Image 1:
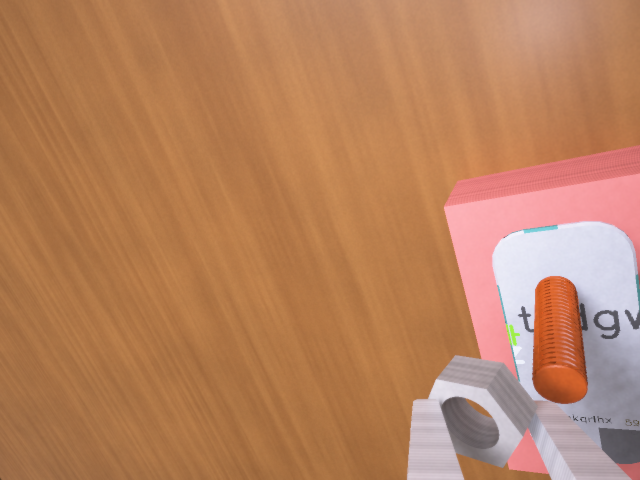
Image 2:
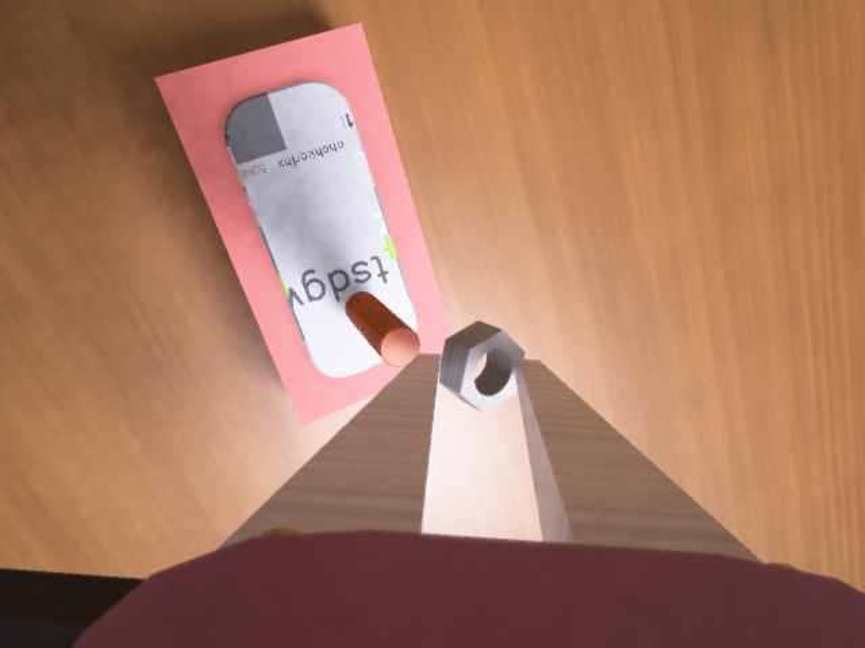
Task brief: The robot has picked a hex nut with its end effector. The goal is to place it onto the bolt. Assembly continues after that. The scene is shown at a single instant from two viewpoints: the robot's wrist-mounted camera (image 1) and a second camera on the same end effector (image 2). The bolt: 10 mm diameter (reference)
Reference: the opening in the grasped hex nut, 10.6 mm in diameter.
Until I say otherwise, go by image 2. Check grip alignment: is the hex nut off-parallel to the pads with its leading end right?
No
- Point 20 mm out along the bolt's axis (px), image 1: (563, 470)
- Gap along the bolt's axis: 9.3 mm
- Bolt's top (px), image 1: (559, 385)
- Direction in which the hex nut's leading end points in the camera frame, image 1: [0.64, -0.35, 0.69]
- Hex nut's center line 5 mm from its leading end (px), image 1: (476, 410)
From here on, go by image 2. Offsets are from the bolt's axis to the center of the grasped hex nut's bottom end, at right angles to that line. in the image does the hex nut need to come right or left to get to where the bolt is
left
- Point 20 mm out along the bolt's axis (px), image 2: (430, 377)
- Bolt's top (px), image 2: (400, 347)
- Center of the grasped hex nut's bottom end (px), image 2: (468, 360)
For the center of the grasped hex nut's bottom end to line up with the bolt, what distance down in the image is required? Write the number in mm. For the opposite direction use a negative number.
-1.7
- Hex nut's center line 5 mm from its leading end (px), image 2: (483, 367)
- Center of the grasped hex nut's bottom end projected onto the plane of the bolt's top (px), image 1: (491, 363)
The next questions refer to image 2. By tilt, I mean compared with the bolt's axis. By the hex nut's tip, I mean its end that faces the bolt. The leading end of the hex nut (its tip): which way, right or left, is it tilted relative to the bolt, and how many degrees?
Left, 15°
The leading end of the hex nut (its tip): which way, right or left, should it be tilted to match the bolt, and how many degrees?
Right, 15°
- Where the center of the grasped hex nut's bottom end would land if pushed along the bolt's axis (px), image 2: (452, 347)
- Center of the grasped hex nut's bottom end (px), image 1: (487, 394)
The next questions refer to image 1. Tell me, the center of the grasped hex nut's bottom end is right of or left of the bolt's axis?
Left
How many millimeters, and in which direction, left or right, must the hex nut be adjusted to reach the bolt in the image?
12.6 mm, right
